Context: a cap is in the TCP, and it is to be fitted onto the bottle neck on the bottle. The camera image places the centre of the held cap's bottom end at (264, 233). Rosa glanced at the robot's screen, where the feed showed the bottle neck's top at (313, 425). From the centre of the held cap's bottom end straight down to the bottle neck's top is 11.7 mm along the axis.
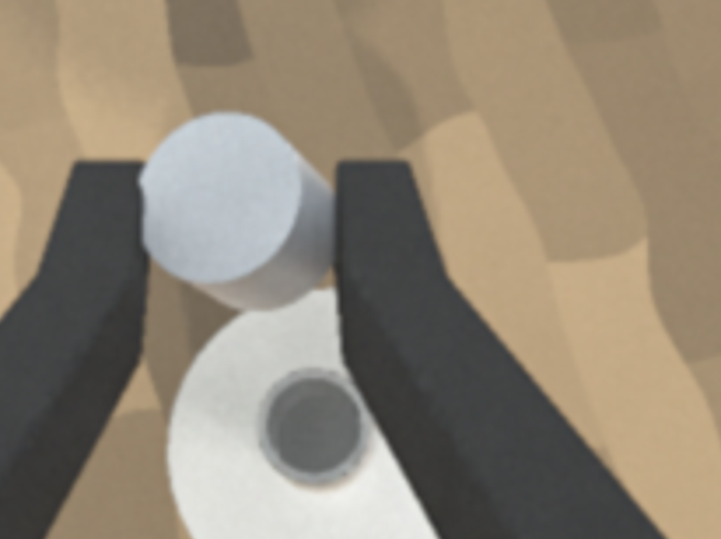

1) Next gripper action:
Swing the cap's upper end 12° right, pivoting on its bottom. Move the cap 4.7 mm right and 22.6 mm down in the image. Then push it straight on.
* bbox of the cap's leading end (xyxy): [191, 157, 341, 312]
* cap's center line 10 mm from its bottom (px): (237, 212)
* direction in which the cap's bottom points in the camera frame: [0.35, 0.29, 0.89]
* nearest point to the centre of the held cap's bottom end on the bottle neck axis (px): (304, 410)
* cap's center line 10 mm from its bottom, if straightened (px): (254, 209)
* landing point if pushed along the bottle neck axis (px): (275, 257)
